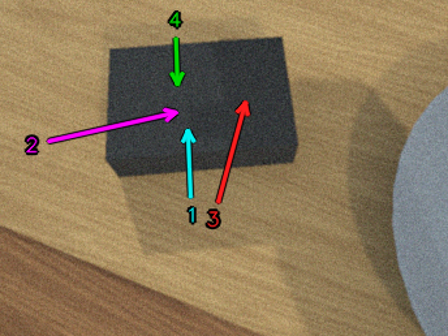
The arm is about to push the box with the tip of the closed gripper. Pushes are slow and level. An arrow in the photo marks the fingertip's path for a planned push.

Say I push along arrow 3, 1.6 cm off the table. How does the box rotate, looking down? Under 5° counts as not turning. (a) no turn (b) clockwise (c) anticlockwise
c
